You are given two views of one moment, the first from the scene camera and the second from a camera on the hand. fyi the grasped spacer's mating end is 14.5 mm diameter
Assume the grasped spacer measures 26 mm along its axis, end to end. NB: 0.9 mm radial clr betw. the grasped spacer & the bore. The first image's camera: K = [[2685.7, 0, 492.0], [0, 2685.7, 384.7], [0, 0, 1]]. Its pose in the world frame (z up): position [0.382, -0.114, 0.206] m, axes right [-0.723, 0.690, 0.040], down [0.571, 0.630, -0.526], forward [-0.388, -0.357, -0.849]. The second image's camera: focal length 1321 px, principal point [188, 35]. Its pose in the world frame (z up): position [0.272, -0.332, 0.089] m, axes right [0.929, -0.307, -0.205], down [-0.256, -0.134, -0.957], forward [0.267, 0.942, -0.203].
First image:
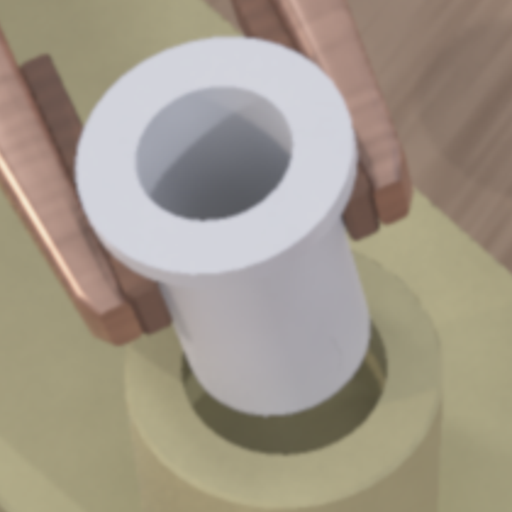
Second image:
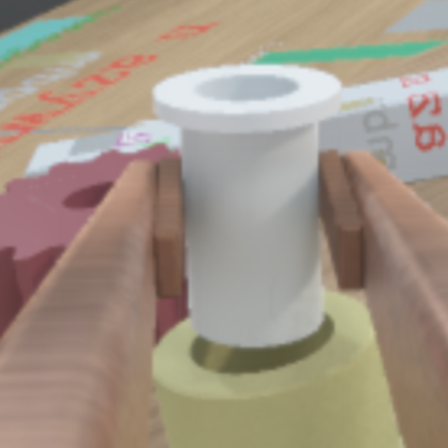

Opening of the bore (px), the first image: [284, 366]
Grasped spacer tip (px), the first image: [278, 332]
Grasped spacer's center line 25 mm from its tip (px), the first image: [216, 159]
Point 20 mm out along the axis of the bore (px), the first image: [277, 219]
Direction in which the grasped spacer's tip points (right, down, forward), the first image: [0.10, 0.47, 0.88]
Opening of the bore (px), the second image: [261, 337]
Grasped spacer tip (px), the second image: [256, 317]
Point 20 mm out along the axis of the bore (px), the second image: [225, 167]
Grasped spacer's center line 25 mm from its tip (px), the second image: [247, 95]
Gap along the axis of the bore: 3.0 mm
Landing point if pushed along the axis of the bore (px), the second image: [261, 342]
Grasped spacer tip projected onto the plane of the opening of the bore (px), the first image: [279, 353]

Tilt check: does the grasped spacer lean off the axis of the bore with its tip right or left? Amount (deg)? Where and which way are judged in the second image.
Left, 9.0°

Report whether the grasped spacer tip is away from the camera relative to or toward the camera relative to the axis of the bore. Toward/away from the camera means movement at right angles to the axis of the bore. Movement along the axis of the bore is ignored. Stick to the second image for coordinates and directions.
Toward

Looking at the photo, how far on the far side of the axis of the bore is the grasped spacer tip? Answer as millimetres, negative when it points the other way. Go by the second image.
-1.3

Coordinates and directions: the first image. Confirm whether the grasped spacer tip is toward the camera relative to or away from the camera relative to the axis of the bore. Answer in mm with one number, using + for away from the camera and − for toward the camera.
1.2
